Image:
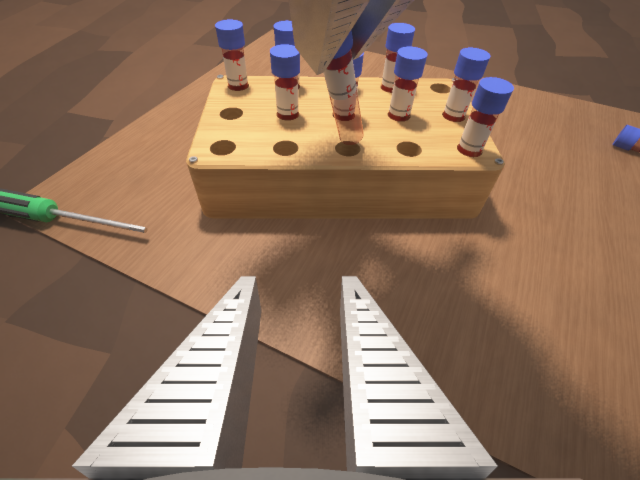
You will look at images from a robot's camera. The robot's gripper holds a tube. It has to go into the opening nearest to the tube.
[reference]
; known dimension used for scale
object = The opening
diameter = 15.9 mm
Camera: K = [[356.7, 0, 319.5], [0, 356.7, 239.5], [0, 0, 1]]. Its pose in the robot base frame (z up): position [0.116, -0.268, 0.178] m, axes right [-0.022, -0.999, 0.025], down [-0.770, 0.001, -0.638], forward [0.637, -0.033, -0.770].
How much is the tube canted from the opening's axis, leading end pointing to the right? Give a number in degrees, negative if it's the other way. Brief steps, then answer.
Leading end at [351, 136]
50 mm back along its center line: [338, 68]
If it were straight, that would be at [360, 51]
The difference has a component of 20.4 px to the left
At about 2.0 px/mm, that's 20.4 / 2.0 = 10.2 mm
Its back end leans asin(10.2 / 50) = 12° that way, so its leading end points to the right
Answer: 12
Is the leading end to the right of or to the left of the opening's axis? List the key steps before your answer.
Leading end at [351, 136], opening at [347, 148]
Gap along the axis ≈ 6.3 mm
Pushed straight in, it lands at [350, 145]
Its miss has a component of 2.6 px to the right
Scale that way ≈ 1.6 px/mm
Offset = 2.6 / 1.6 = 1.6 mm
Answer: right
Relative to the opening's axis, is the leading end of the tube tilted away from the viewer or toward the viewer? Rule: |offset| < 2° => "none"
away
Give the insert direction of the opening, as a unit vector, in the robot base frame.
[0.00, 0.00, -1.00]
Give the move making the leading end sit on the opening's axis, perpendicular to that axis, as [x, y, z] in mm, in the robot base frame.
[-3.6, 2.1, 0.0]
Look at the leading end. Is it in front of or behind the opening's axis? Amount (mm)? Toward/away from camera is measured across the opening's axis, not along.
behind, 3.8 mm
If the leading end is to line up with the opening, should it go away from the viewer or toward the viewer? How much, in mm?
toward, 3.8 mm
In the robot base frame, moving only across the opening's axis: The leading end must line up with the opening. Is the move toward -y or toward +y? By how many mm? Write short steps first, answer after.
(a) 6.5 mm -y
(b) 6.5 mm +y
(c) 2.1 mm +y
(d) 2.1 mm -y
Move to the right ≈ -1.6 mm, along [-0.14, -0.99, 0.00]
Move away from the viewer ≈ -3.8 mm, along [0.99, -0.14, 0.00]
y: -1.6 × -0.99 + -3.8 × -0.14 = 2.1 mm
Answer: c
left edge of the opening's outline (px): [335, 147]
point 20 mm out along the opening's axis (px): [350, 119]
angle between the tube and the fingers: 32°
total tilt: 20°
